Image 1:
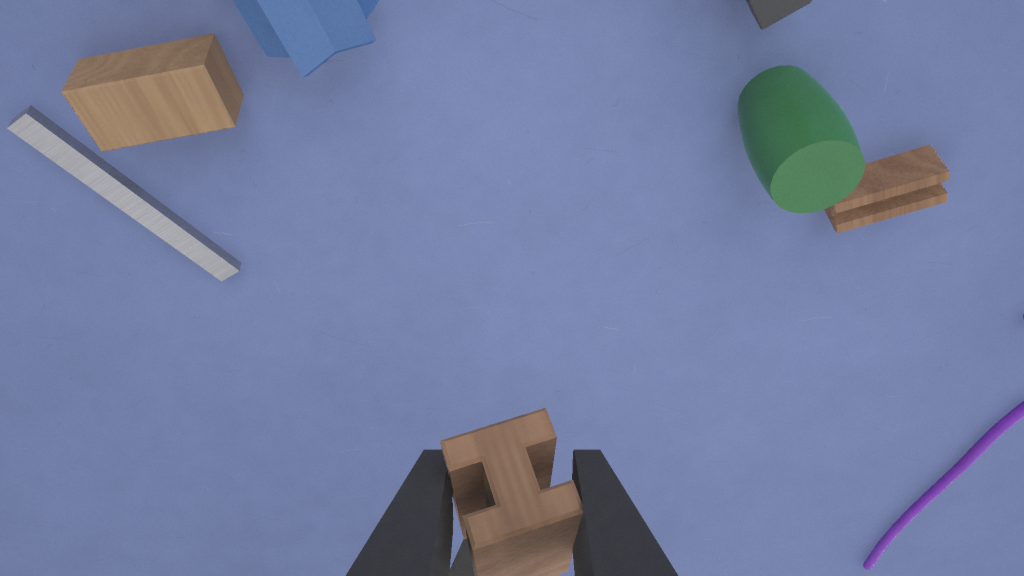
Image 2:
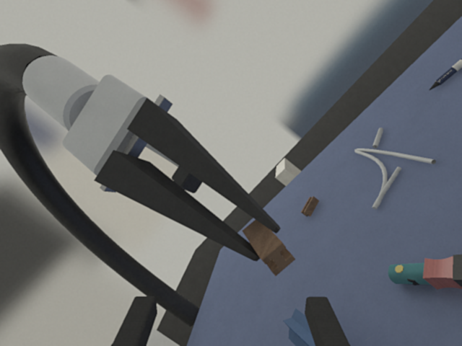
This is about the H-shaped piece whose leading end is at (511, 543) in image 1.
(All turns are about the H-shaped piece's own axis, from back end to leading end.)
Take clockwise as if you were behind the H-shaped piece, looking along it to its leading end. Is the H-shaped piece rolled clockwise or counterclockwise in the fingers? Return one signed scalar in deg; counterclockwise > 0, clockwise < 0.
18.3

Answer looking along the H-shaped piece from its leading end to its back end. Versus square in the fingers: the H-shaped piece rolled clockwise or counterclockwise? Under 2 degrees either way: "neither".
Clockwise
